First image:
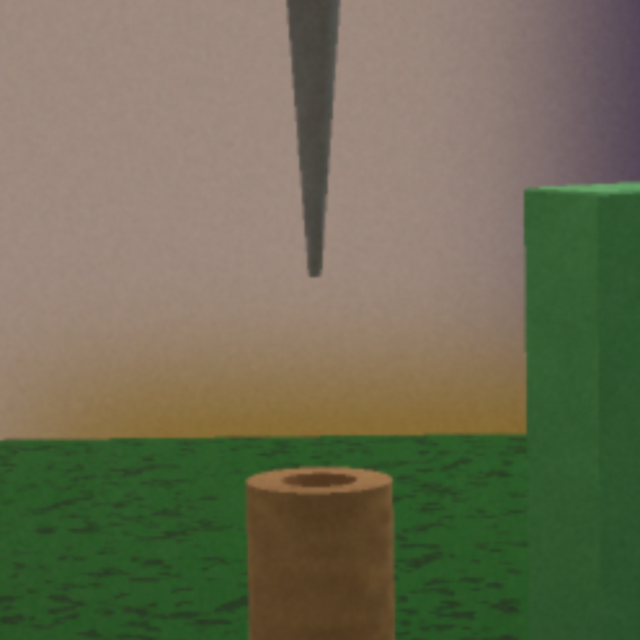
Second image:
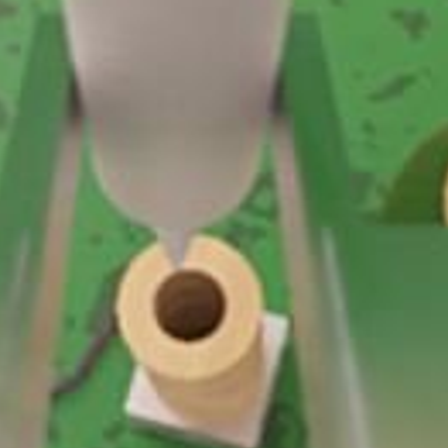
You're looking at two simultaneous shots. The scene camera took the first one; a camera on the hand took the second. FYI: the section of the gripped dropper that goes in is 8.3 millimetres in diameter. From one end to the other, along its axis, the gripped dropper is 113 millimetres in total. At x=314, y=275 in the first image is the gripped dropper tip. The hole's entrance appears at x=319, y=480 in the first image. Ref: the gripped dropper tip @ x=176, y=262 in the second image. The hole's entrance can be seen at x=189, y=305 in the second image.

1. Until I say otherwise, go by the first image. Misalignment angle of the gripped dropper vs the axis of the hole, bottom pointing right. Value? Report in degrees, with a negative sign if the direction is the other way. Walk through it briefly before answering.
Bottom at x=314, y=275
30 mm back along its center line: x=313, y=36
If it were straight, that would be at x=310, y=36
The difference has a component of 3.5 px right
At about 8.04 px/mm, that's 3.5 / 8.04 = 0.4 mm
Its tail end leans asin(0.4 / 30) = 1° that way, so its bottom points left
=> -1

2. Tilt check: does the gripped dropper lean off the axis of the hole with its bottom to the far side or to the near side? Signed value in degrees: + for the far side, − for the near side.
4

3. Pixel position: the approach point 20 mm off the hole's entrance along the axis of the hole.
x=315, y=323

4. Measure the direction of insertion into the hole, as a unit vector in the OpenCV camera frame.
[0.03, 1.00, 0.09]

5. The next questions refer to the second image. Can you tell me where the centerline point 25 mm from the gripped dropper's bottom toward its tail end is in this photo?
x=176, y=209

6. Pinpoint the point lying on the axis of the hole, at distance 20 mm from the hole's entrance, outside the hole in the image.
x=180, y=273

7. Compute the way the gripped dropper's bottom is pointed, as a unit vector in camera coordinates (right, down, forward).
[0.00, 0.33, 0.95]

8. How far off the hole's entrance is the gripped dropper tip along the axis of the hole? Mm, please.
26.0 mm

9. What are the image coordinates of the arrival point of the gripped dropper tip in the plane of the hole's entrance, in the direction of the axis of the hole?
x=189, y=305

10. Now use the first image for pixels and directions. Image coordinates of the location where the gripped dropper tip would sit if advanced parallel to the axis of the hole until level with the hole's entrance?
x=318, y=479
